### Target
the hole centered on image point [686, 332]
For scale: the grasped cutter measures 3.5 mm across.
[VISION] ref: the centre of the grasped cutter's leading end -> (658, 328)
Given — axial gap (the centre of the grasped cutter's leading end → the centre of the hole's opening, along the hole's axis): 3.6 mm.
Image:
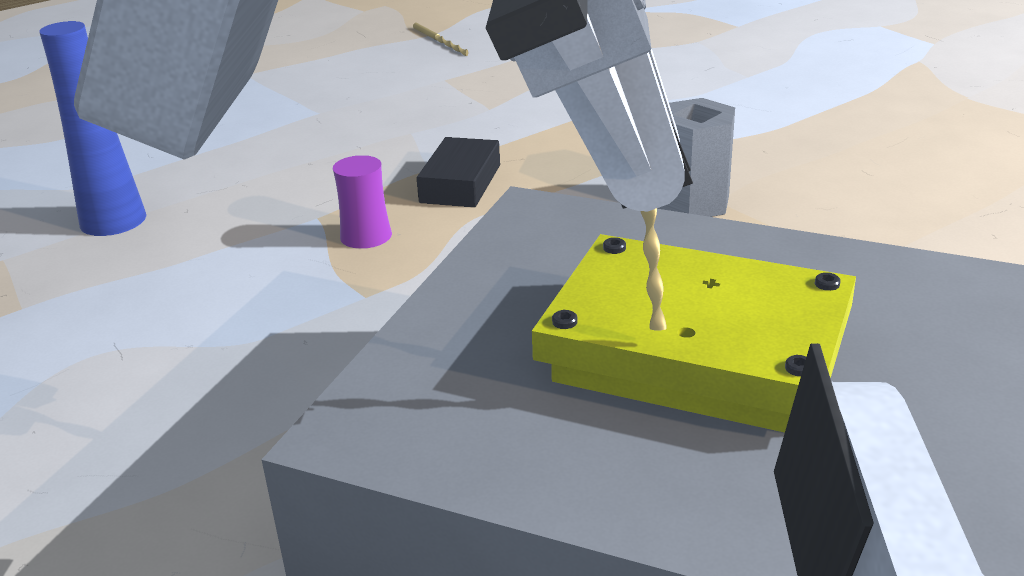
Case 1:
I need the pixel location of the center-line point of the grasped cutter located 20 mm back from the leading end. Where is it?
(650, 237)
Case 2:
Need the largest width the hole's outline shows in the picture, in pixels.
18 px
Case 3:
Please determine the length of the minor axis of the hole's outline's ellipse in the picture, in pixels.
10 px
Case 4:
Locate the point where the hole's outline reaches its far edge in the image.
(686, 327)
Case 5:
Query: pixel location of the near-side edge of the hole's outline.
(686, 337)
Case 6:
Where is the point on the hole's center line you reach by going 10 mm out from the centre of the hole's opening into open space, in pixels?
(688, 292)
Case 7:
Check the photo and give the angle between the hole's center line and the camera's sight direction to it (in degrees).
56°
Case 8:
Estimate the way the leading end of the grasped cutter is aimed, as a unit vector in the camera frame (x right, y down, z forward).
[0.12, 0.93, 0.36]
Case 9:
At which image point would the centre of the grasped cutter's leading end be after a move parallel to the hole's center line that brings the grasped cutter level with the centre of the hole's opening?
(657, 343)
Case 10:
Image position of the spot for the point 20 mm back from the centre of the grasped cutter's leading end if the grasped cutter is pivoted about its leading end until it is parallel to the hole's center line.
(661, 245)
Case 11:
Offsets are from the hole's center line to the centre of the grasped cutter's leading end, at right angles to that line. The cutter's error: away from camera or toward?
Toward the camera.
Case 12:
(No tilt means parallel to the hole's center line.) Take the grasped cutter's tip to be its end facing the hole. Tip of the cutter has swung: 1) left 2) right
2
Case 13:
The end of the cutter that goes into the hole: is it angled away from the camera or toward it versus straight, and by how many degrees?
Toward the camera, 10°
